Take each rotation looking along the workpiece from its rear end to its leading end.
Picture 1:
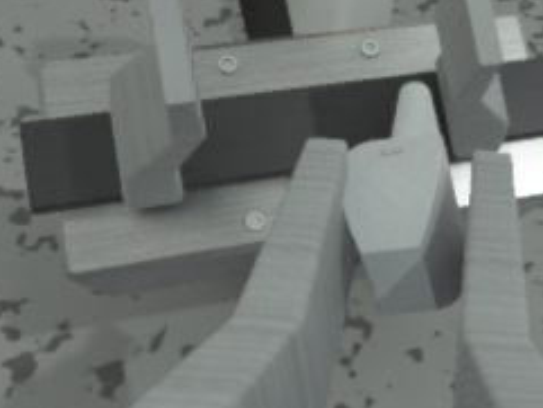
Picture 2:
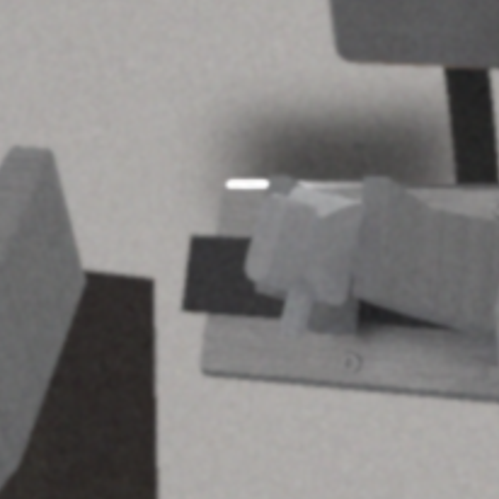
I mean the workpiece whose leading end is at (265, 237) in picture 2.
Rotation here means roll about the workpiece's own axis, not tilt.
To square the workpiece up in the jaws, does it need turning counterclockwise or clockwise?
Clockwise
